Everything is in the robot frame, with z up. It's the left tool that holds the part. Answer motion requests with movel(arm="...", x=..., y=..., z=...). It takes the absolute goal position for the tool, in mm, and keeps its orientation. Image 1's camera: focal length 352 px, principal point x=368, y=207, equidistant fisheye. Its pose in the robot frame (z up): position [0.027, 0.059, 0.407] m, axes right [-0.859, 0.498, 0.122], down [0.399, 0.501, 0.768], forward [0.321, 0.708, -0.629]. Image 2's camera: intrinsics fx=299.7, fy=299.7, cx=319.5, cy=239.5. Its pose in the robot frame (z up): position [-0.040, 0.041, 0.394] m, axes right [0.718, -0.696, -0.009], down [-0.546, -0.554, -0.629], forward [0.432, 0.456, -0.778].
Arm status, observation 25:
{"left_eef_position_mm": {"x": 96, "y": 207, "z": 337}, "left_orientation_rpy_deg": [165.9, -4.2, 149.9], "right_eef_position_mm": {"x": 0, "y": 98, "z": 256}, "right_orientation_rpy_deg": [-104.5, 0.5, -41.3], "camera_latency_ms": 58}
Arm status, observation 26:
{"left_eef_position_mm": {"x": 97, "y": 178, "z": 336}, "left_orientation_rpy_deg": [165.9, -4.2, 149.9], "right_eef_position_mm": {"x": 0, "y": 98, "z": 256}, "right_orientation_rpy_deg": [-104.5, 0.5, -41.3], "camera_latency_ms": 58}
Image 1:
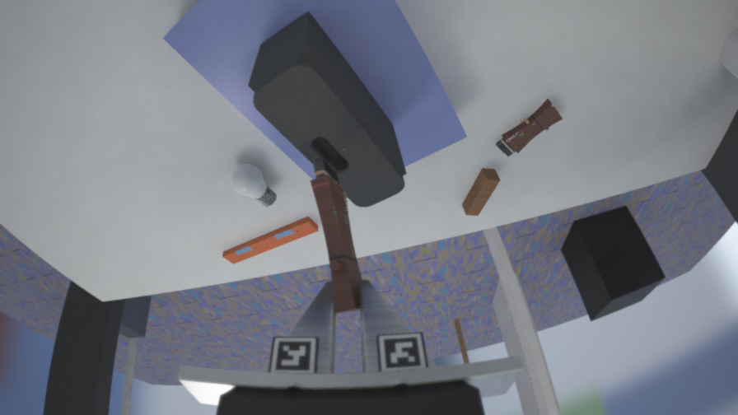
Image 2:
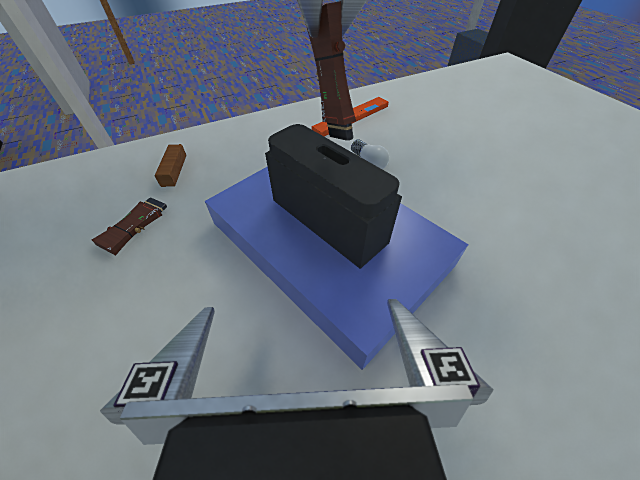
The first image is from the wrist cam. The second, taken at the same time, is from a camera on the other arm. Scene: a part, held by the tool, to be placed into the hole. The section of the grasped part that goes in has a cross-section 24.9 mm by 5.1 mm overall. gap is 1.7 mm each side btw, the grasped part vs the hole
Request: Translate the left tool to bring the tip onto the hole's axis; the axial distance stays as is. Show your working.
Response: Now at {"x": 97, "y": 178, "z": 336}
Move by {"x": 2, "y": 9, "z": 0}
x: 97 + 2 = 99
y: 178 + 9 = 187
z: 336 + 0 = 336
Final answer: movel(arm="left", x=99, y=187, z=336)
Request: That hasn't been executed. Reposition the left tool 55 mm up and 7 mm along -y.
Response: movel(arm="left", x=97, y=171, z=391)
